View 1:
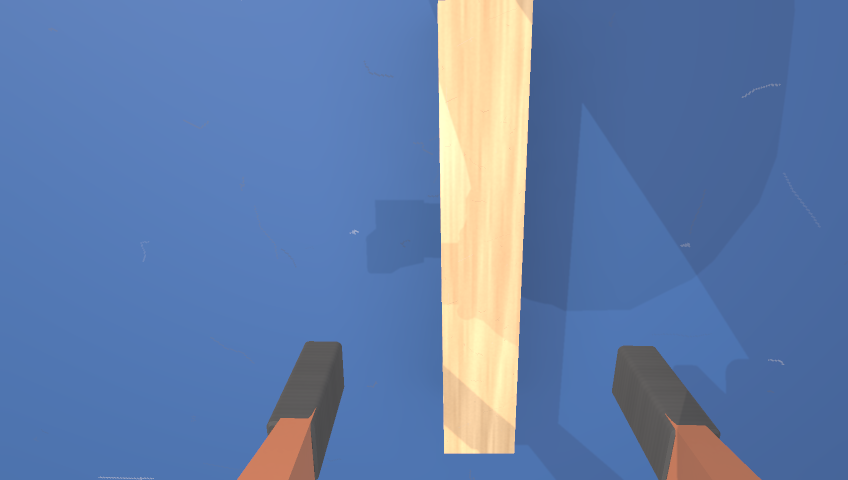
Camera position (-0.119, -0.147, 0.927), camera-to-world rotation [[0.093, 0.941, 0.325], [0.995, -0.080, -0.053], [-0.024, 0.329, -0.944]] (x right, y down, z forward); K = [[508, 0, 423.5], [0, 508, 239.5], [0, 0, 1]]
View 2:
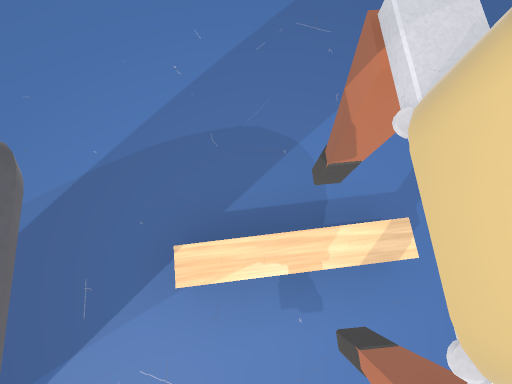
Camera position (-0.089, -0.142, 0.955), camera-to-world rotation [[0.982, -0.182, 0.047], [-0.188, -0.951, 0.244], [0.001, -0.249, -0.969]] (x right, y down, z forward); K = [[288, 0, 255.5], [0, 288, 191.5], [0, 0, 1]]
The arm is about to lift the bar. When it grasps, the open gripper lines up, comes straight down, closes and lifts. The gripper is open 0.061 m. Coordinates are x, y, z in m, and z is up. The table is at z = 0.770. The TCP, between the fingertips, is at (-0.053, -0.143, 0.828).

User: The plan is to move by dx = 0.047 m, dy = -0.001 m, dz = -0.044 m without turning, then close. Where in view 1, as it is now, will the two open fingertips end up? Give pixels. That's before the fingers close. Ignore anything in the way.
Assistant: (383, 411) and (564, 414)

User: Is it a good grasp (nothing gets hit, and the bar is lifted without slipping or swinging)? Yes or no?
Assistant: Yes
